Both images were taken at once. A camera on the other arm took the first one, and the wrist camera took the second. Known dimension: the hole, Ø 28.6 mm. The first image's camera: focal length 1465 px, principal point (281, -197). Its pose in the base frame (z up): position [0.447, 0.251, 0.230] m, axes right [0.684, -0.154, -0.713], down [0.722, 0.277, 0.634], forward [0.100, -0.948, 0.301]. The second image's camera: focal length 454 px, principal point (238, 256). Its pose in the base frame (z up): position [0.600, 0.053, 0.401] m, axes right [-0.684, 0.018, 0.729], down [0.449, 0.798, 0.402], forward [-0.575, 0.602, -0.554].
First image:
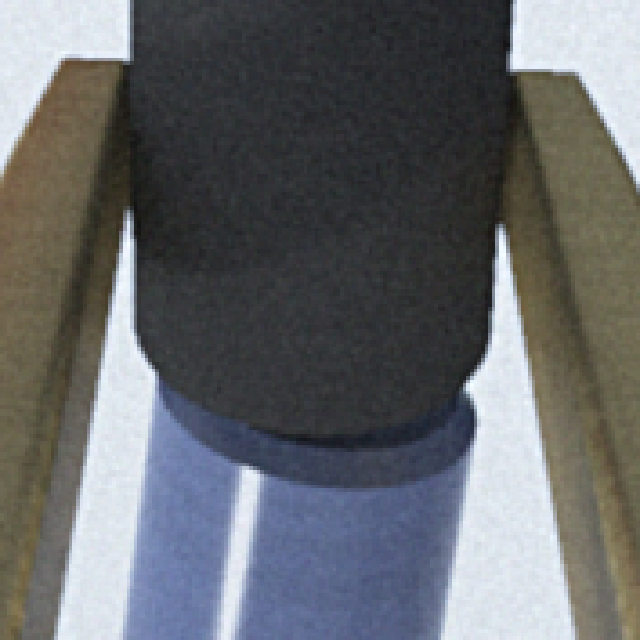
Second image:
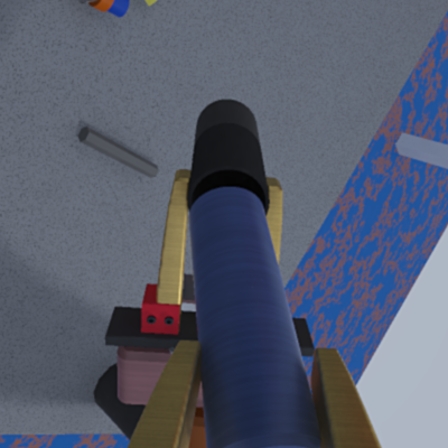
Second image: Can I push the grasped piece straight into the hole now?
Not yet. Swing the grasped piece's tail end 5° left and 9° closer to the camera, pivoting on its tip. Move the grasped piece 0.11 cm right and 0.18 cm closer to the camera. Then push it straight in.
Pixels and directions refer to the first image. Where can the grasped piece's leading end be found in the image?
(320, 368)
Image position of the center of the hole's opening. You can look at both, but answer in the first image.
(311, 310)
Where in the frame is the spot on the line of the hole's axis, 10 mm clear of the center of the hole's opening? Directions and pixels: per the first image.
(309, 406)
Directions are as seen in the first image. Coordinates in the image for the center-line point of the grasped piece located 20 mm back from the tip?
(289, 576)
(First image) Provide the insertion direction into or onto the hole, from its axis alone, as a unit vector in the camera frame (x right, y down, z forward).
[0.02, -0.96, -0.28]
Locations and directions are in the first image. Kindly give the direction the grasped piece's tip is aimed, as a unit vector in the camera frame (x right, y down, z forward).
[0.14, -0.98, -0.14]
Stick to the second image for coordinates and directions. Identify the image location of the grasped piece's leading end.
(226, 213)
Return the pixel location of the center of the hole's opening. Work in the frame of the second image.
(228, 203)
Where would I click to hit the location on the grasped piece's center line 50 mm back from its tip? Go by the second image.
(244, 322)
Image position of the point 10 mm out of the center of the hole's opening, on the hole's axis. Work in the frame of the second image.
(229, 217)
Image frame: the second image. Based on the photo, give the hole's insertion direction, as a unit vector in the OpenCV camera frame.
[-0.03, -0.60, 0.80]
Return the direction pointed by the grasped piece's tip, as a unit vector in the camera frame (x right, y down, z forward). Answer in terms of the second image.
[-0.13, -0.71, 0.69]
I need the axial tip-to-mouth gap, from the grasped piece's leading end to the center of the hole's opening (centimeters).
0.45 cm
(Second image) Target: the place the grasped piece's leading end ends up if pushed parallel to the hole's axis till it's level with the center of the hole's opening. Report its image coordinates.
(226, 207)
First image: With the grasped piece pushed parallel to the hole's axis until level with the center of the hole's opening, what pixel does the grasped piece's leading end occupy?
(321, 324)
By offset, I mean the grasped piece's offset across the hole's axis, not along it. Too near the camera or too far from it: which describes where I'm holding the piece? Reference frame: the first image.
Too near the camera.
